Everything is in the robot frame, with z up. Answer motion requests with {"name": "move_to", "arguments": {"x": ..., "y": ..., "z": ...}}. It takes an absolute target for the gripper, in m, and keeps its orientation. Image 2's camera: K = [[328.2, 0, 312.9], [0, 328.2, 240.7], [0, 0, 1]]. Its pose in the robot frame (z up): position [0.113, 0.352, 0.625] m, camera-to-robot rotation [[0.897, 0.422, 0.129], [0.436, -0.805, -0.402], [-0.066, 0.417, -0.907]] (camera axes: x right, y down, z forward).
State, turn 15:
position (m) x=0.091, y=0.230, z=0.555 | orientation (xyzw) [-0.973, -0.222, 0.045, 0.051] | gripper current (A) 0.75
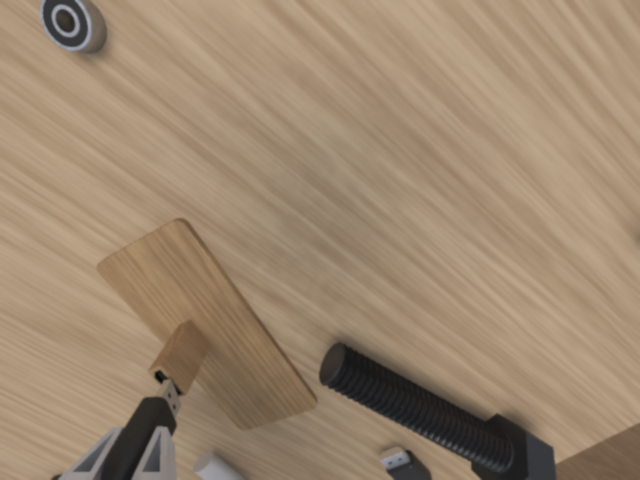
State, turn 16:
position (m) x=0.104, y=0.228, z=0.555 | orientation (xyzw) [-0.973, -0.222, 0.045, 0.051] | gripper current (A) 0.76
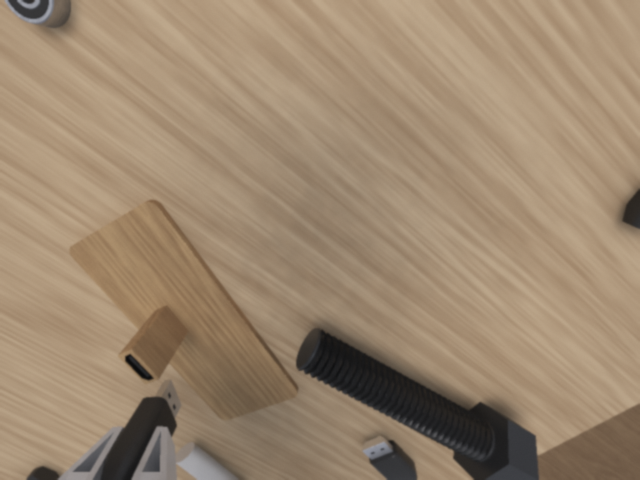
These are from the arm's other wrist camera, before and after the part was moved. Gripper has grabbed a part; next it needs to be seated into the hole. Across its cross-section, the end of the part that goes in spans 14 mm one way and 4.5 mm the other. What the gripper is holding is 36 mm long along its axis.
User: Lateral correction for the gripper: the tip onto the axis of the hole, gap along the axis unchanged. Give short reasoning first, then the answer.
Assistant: Now at x=0.104, y=0.228, z=0.555
Move by x=-0.016, y=0.003, z=0.000
x: 0.104 - 0.016 = 0.088
y: 0.228 + 0.003 = 0.231
z: 0.555 + 0.000 = 0.555
Answer: {"name": "move_to", "arguments": {"x": 0.088, "y": 0.231, "z": 0.555}}

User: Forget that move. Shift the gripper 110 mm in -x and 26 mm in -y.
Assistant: {"name": "move_to", "arguments": {"x": -0.006, "y": 0.202, "z": 0.555}}

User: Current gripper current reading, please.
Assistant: 0.76 A
